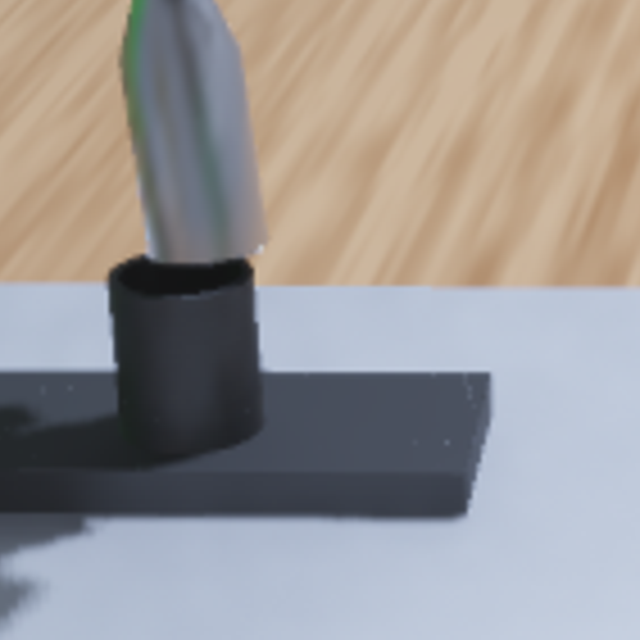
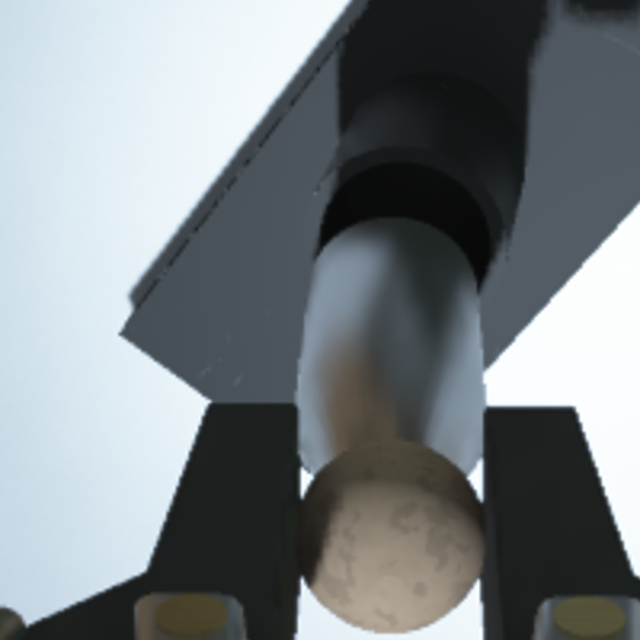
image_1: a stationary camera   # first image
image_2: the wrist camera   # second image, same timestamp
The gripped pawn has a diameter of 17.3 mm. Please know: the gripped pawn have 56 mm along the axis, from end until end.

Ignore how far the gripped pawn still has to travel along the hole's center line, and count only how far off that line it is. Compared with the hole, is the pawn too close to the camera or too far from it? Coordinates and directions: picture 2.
Too far
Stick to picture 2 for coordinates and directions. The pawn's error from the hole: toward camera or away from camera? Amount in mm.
Away from camera, 4 mm.
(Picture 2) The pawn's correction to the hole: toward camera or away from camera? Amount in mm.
Toward camera, 4 mm.
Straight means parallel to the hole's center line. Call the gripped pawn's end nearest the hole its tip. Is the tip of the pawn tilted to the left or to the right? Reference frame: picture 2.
The tip is tilted to the left.
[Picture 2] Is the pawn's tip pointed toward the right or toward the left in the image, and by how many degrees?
Toward the left, 7°
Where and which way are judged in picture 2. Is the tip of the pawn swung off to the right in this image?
No.
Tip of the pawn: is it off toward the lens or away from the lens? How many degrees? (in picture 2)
Away from the lens, 3°
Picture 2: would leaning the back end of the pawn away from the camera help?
yes
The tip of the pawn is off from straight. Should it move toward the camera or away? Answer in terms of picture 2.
toward
